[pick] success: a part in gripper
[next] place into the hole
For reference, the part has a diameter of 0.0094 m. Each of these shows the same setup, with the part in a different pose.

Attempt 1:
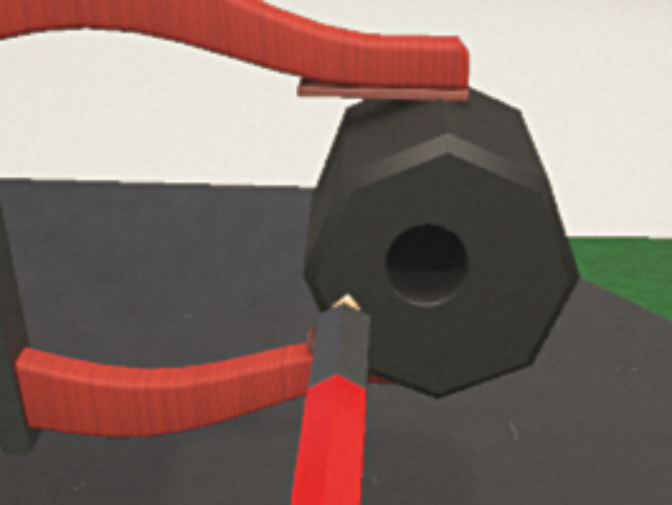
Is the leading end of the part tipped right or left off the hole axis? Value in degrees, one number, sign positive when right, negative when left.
2
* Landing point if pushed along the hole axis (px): [348, 280]

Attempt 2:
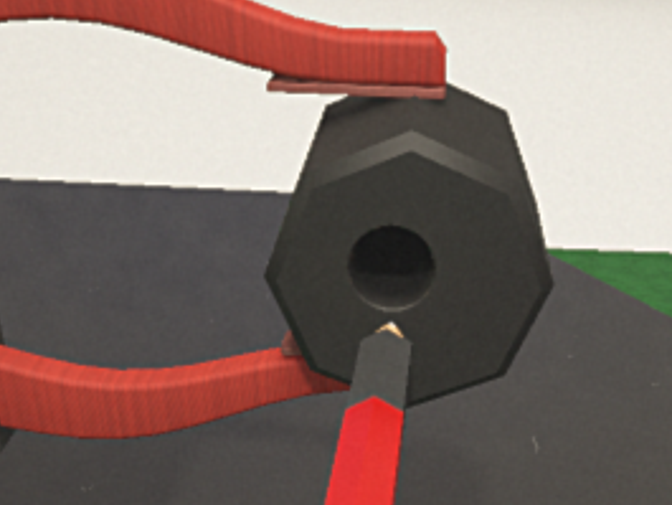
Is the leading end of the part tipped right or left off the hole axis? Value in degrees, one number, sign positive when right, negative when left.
2
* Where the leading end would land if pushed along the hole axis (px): [391, 325]

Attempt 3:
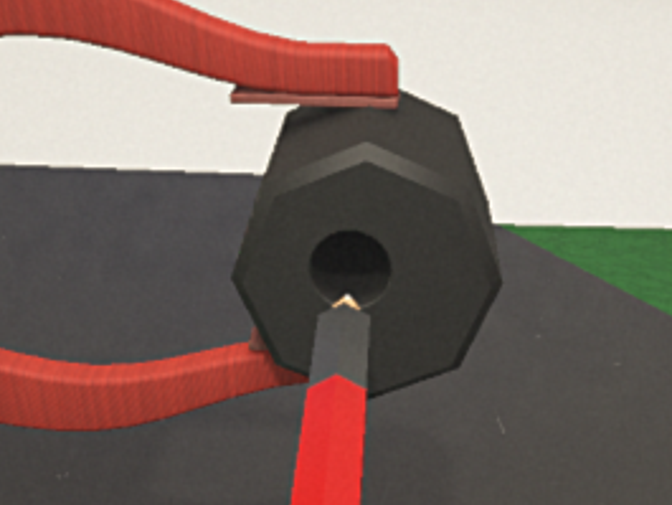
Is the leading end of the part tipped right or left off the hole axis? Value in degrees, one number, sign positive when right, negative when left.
0
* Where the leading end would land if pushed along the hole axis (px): [350, 270]
